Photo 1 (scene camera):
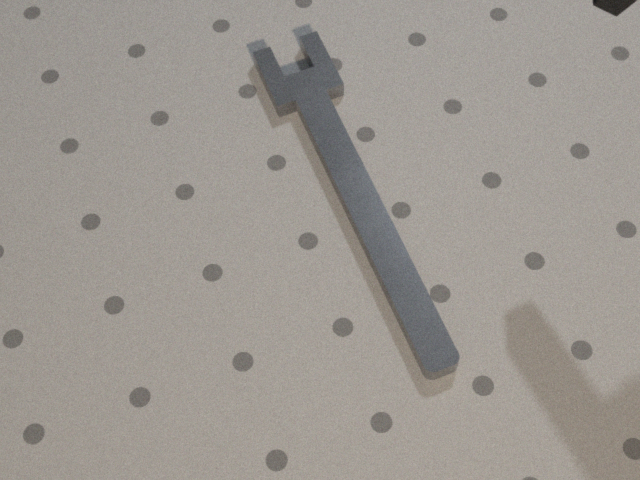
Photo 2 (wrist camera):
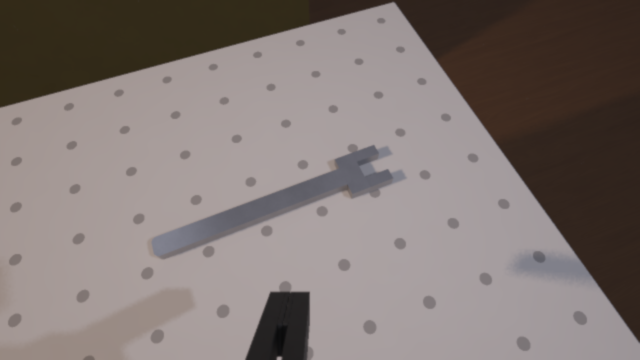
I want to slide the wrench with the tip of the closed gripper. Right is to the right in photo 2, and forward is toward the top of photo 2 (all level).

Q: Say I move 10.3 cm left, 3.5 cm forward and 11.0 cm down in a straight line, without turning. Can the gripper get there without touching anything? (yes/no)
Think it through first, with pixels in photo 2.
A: Path of the gripper's tip: [290, 304] to [161, 279]
Height above the table: 10.5 cm to -0.4 cm
After 14.5 cm, a finger hits the table at [164, 287].
Answer: no
